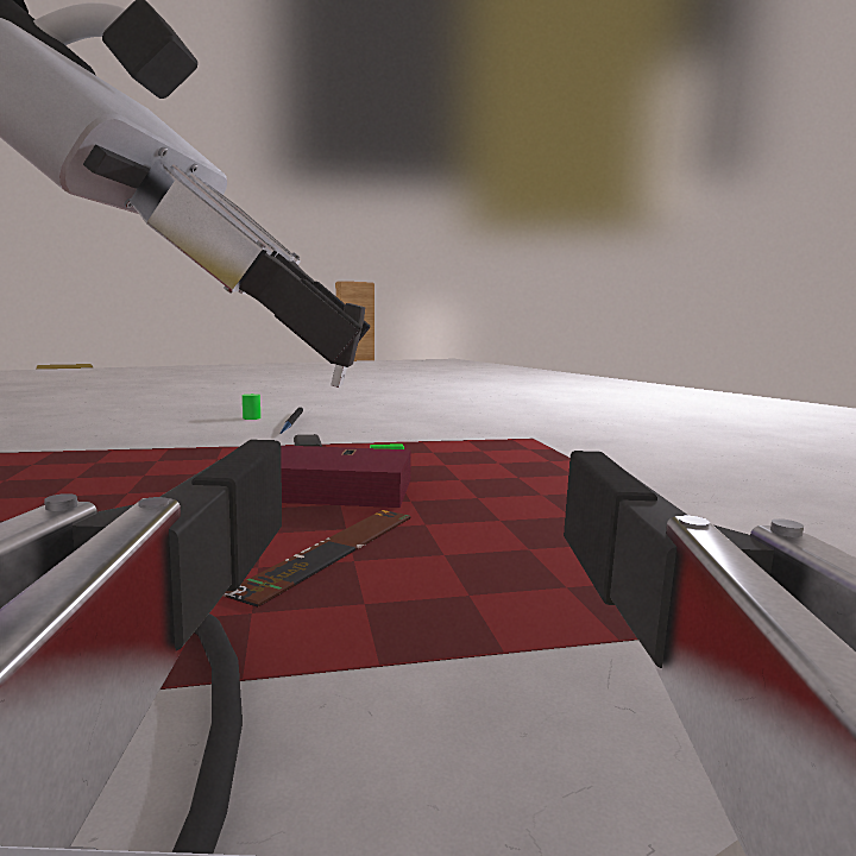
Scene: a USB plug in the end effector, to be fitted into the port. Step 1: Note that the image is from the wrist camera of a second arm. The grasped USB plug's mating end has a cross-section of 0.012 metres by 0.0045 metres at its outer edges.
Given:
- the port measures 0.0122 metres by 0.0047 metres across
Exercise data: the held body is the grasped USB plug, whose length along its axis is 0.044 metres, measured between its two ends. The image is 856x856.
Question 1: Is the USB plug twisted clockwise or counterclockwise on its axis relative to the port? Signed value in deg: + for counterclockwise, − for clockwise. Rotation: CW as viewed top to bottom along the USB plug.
0.6

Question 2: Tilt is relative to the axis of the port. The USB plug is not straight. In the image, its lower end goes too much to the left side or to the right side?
left

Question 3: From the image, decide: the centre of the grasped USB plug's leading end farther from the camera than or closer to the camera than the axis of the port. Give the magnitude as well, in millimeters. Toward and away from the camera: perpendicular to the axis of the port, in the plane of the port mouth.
Hard to tell from this view: somewhere between 4.0 mm closer and 9.0 mm farther. A closer look or another angle would help.

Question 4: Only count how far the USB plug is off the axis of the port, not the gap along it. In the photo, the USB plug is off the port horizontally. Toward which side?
The left side

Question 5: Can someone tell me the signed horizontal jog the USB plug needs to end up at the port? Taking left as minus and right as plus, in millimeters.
+6.3 mm

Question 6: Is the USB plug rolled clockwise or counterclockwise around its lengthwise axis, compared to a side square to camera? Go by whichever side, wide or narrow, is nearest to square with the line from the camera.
clockwise

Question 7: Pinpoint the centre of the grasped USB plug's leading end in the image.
(336, 385)

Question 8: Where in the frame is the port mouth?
(349, 452)

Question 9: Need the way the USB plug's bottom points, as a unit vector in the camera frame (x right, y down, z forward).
[-0.26, 0.94, 0.22]

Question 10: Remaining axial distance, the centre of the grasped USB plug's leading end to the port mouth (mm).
37.6 mm

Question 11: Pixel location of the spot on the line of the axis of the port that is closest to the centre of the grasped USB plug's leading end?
(348, 385)

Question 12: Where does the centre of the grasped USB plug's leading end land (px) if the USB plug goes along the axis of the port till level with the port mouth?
(337, 453)
